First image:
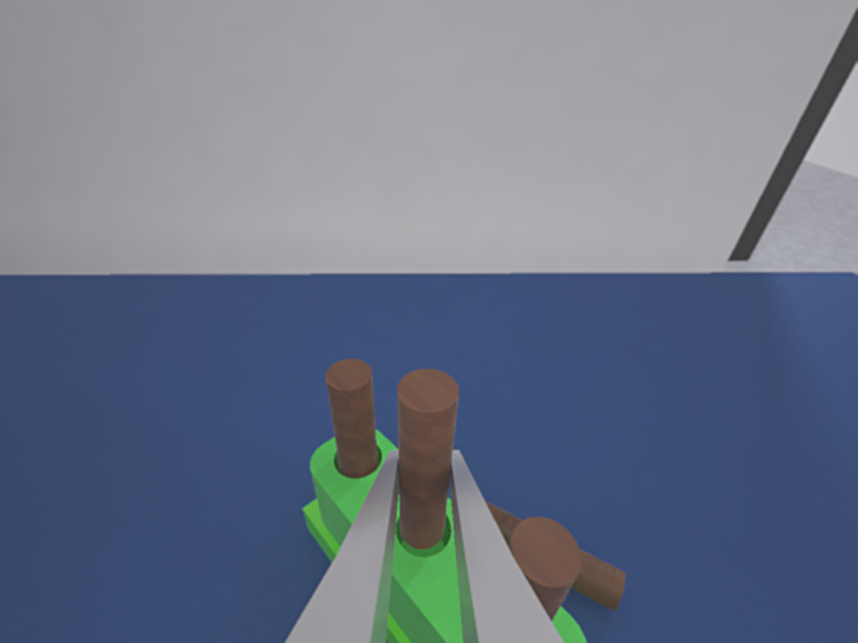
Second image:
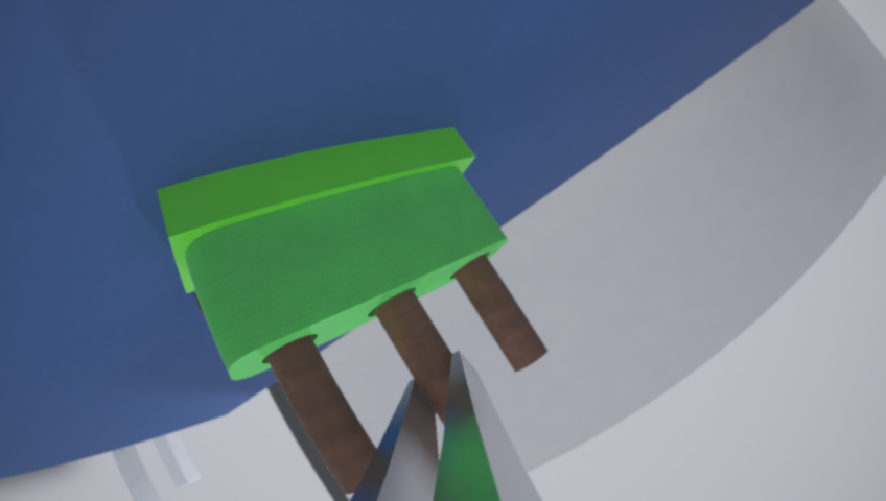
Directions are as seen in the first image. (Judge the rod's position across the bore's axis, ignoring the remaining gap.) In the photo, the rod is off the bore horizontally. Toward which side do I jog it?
The right side
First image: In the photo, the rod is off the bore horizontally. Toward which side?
The left side
